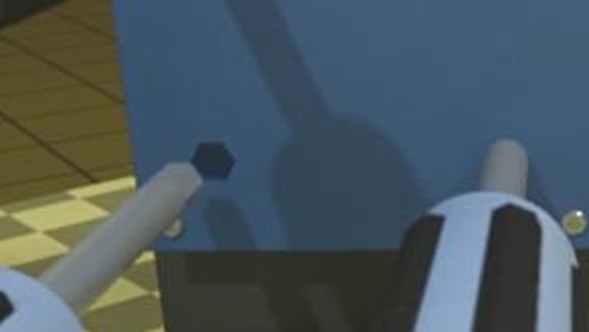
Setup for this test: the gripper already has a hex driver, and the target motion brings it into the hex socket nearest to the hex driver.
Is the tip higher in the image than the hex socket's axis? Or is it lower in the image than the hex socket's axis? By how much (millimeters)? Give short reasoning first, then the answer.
Tip at (183, 181), hex socket at (213, 161)
Gap along the axis ≈ 8.8 mm
Pushed straight in, it lands at (197, 166)
Its miss has a component of 4.5 px down in the image
Scale that way ≈ 5.57 px/mm
Offset = 4.5 / 5.57 = 0.8 mm
So: Lower, 0.8 mm
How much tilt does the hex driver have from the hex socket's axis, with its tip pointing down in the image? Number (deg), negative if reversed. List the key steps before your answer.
Tip at (183, 181)
50 mm back along its center line: (53, 303)
If it were straight, that would be at (75, 293)
The difference has a component of 10.6 px down in the image
At about 7.13 px/mm, that's 10.6 / 7.13 = 1.5 mm
Its rear end leans asin(1.5 / 50) = 2° that way, so its tip points up in the image
So: -2
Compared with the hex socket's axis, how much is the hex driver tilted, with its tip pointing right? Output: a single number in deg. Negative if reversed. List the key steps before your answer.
Tip at (183, 181)
50 mm back along its center line: (53, 303)
If it were straight, that would be at (75, 293)
The difference has a component of 23.9 px left
At about 7.56 px/mm, that's 23.9 / 7.56 = 3.2 mm
Its rear end leans asin(3.2 / 50) = 4° that way, so its tip points right
So: 4
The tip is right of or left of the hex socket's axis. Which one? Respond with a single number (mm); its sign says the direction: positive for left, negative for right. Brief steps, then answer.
Tip at (183, 181), hex socket at (213, 161)
Gap along the axis ≈ 8.8 mm
Pushed straight in, it lands at (197, 166)
Its miss has a component of 16.0 px left
Scale that way ≈ 5.71 px/mm
Offset = 16.0 / 5.71 = 2.8 mm
So: 2.8
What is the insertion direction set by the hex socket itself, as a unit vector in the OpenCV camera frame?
[0.02, -0.37, 0.93]
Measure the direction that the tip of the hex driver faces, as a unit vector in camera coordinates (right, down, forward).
[0.09, -0.40, 0.91]
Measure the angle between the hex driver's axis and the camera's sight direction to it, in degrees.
28 deg
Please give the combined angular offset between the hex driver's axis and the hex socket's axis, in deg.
4 deg
